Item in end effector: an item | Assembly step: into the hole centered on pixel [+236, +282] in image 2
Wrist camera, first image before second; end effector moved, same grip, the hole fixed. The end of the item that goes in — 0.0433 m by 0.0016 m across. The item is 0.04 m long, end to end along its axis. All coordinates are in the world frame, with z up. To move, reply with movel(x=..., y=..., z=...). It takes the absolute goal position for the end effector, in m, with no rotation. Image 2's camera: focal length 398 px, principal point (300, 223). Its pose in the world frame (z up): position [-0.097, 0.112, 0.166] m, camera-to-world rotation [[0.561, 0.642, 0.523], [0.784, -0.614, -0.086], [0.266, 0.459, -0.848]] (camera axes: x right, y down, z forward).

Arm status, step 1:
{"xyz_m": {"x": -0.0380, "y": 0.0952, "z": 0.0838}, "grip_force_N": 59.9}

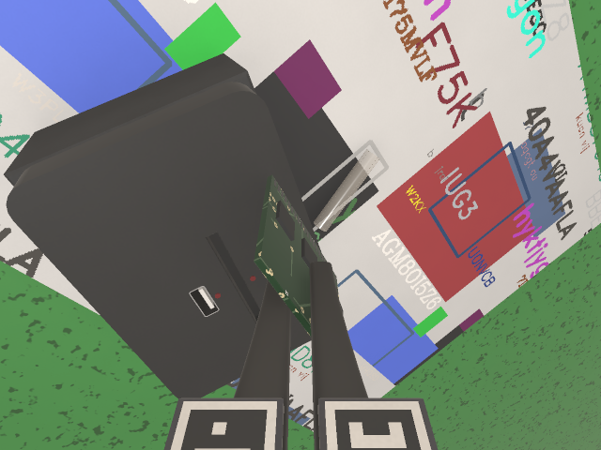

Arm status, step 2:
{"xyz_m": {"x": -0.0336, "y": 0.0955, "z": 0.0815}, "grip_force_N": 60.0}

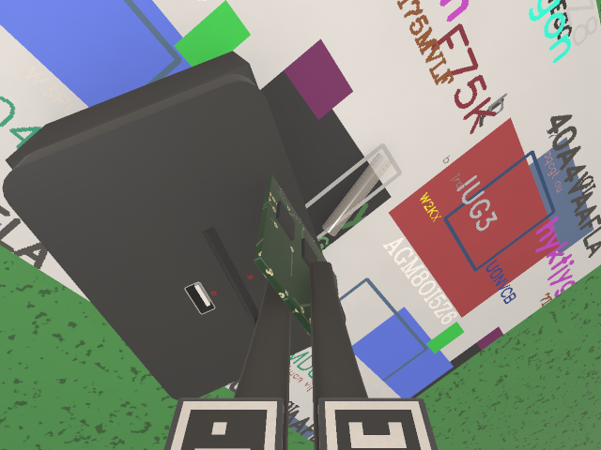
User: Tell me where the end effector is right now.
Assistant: {"x": -0.0336, "y": 0.0955, "z": 0.0815}

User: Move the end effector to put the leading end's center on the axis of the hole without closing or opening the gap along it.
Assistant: movel(x=-0.0308, y=0.0662, z=0.0815)
